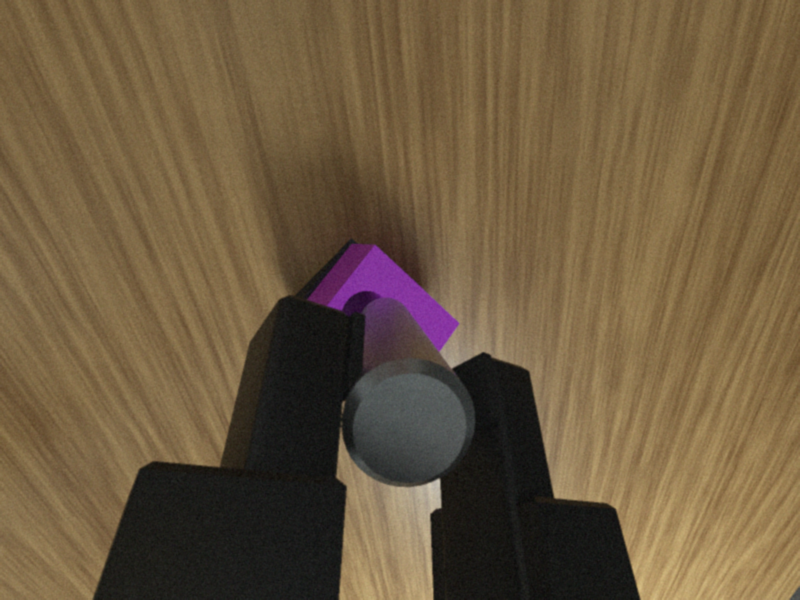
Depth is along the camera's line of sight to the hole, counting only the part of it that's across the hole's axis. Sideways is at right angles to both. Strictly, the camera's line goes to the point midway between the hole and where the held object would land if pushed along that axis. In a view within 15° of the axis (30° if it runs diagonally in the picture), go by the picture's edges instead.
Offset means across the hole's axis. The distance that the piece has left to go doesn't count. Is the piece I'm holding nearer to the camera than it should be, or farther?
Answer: It's nearer than it should be.
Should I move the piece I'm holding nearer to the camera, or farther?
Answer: I should move it farther.
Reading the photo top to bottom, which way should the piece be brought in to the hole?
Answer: Toward the bottom
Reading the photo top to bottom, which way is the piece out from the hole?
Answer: Toward the top
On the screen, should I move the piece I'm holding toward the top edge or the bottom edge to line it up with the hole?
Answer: bottom
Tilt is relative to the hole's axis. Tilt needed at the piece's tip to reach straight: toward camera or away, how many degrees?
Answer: Toward, 20°
